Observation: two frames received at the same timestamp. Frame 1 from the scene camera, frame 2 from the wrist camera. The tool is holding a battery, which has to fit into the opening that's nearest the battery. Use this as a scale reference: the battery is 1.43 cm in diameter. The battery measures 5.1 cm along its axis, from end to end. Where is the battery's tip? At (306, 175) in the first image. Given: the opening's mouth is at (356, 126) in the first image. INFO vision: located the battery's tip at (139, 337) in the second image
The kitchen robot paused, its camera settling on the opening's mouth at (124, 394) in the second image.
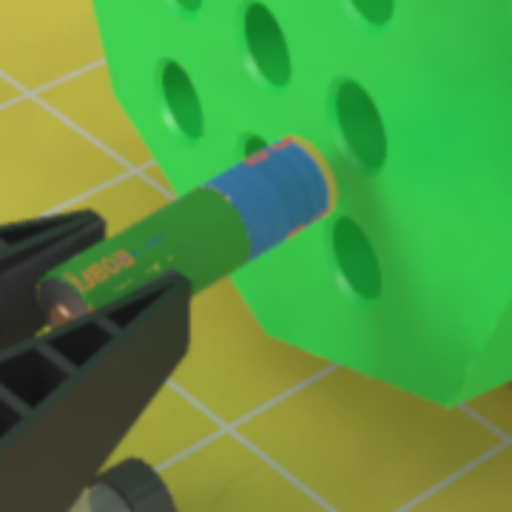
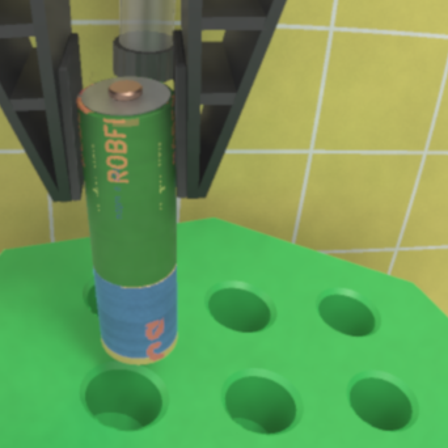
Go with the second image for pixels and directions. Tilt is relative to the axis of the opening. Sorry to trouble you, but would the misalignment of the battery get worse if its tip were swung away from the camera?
Yes

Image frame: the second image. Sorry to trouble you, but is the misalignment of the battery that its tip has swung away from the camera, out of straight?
Yes

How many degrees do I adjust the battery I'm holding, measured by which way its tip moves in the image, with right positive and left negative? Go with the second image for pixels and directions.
-11°

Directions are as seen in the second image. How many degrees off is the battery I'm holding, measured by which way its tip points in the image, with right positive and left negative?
11°

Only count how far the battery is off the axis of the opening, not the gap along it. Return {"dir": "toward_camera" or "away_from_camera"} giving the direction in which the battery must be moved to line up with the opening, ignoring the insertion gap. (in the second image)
{"dir": "toward_camera"}

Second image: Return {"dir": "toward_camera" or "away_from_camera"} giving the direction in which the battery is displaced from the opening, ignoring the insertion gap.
{"dir": "away_from_camera"}
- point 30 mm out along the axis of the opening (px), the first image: (196, 187)
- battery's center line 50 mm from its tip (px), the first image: (67, 317)
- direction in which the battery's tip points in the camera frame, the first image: [0.67, -0.40, 0.63]
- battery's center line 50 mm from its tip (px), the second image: (125, 94)
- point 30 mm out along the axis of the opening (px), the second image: (151, 278)
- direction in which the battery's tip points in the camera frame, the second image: [0.03, 0.85, 0.53]
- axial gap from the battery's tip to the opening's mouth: 0.008 m
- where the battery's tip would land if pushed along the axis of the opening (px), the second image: (133, 365)
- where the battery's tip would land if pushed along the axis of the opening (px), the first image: (348, 158)
